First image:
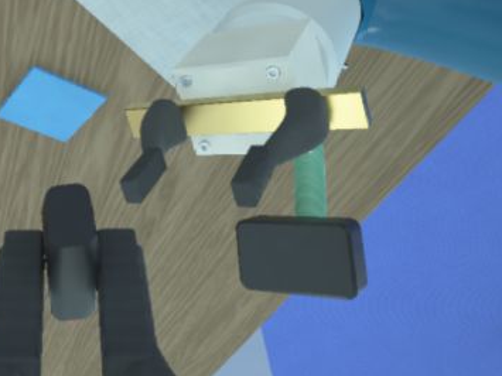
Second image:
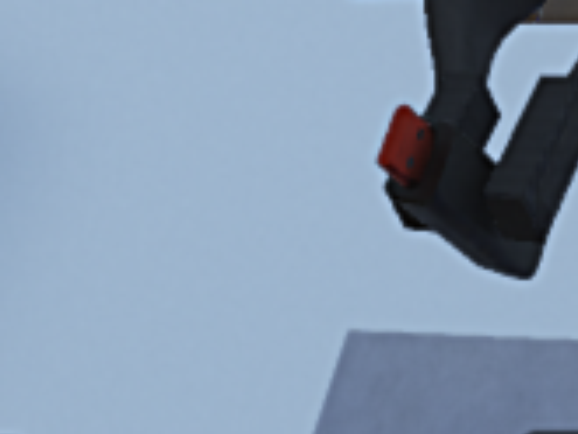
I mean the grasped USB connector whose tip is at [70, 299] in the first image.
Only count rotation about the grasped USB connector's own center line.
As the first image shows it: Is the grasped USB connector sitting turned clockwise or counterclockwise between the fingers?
counterclockwise
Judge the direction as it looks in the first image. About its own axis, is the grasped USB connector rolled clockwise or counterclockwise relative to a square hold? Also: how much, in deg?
6° counterclockwise
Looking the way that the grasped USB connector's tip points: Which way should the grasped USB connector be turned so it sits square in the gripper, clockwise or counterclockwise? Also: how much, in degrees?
6° clockwise
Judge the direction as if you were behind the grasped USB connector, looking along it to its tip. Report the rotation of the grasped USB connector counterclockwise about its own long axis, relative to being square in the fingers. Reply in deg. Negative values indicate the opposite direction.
6
